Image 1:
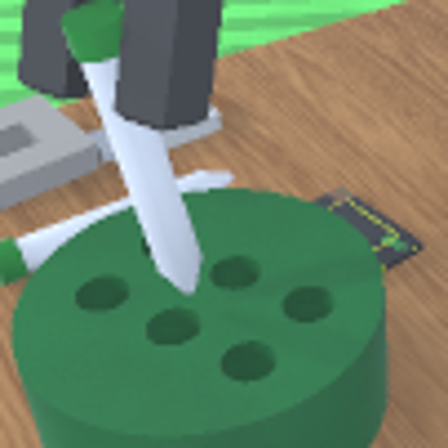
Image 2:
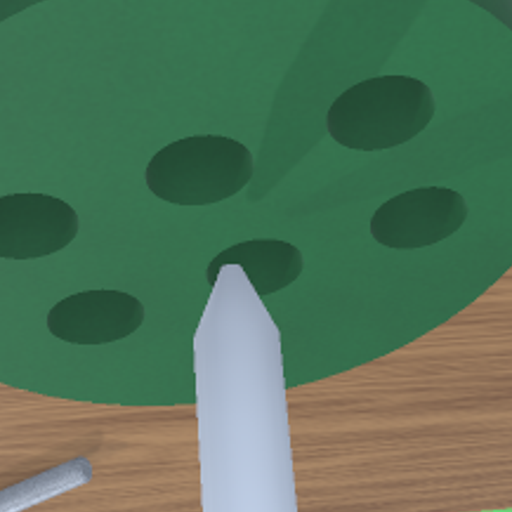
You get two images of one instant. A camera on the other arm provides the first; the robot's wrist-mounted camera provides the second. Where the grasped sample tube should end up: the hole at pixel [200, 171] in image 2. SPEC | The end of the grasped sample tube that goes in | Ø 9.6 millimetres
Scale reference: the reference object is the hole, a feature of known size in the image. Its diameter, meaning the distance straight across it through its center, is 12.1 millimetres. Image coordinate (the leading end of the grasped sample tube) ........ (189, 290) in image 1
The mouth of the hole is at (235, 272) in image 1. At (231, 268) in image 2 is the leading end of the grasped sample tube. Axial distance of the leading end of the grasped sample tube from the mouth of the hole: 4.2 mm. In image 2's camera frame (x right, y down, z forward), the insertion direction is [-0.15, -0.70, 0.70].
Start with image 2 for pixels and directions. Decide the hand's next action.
Swing the grasped sample tube's rear end 4° to the right and 6° toward the viewer, pivoting on its tip. Shift the grasped sample tube 1.8 mm to the left and 13.4 mm toward the viewer. Then push it straight in.
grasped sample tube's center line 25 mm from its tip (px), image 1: (158, 202)
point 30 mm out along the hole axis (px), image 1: (220, 167)
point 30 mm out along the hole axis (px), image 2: (237, 419)
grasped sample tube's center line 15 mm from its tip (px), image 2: (240, 392)
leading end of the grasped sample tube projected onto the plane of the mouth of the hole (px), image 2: (226, 239)
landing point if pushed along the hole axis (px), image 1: (192, 304)
